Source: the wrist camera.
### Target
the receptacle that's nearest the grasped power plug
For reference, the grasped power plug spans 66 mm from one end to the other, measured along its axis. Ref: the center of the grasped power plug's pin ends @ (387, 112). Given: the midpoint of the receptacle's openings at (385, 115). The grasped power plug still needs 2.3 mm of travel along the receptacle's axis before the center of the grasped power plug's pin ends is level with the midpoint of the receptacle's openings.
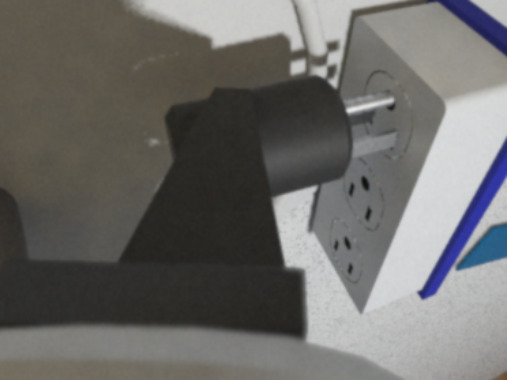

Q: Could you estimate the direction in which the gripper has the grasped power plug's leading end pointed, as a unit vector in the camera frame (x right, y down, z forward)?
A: [0.94, -0.23, 0.25]

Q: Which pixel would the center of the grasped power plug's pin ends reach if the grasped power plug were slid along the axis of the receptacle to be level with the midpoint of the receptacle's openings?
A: (394, 110)

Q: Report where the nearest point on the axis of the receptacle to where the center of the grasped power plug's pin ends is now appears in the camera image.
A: (379, 117)

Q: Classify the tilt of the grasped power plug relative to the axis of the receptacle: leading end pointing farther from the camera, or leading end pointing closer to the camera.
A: Closer

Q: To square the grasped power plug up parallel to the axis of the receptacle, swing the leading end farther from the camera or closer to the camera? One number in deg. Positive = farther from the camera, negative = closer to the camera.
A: 4.6

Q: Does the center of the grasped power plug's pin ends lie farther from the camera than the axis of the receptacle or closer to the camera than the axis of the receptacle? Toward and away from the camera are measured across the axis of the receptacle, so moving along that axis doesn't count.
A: Closer

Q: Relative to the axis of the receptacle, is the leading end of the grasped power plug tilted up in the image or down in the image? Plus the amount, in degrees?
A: 1.1° down

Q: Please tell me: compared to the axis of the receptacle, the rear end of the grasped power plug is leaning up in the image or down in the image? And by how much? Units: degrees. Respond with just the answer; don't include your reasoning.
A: 1.1° up

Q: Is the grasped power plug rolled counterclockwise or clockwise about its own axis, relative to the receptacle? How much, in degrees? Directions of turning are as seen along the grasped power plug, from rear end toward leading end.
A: 2.0° counterclockwise
